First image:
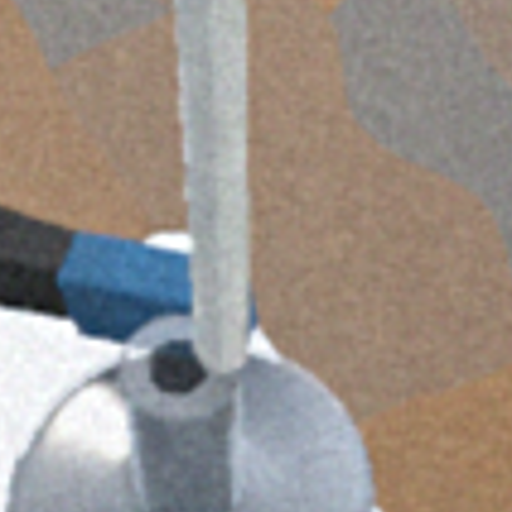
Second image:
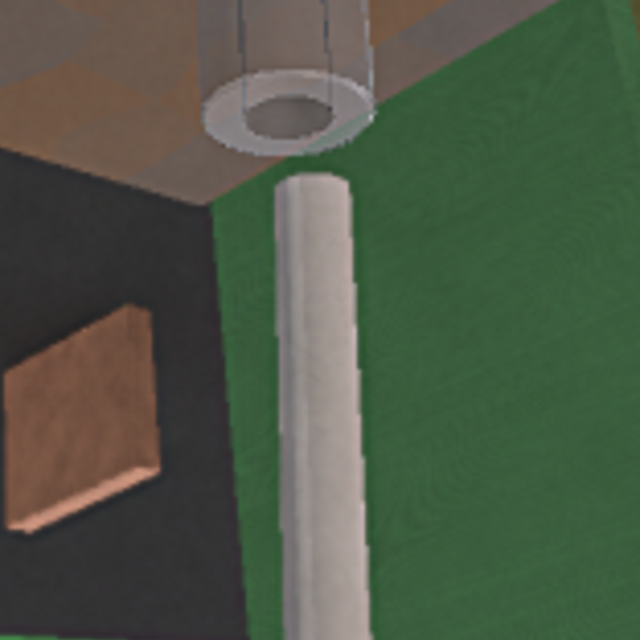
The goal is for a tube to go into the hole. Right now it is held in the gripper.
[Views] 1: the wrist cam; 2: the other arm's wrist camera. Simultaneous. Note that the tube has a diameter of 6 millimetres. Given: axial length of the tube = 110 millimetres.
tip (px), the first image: (223, 348)
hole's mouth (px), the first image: (178, 366)
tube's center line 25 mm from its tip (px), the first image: (218, 238)
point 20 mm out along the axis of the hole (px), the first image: (170, 279)
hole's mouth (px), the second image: (288, 118)
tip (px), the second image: (312, 189)
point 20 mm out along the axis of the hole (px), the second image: (300, 359)
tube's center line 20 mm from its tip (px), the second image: (320, 434)
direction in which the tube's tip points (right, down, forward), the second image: [-0.06, -0.86, 0.52]
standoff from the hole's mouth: 4.0 mm
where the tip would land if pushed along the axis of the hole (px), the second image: (309, 146)
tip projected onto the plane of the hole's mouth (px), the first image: (223, 364)
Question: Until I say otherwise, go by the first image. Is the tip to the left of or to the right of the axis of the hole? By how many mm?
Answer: 5.1 mm right
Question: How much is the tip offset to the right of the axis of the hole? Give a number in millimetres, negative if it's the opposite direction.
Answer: 5.1
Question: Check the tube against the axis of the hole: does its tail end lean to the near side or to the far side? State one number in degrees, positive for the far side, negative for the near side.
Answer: -1
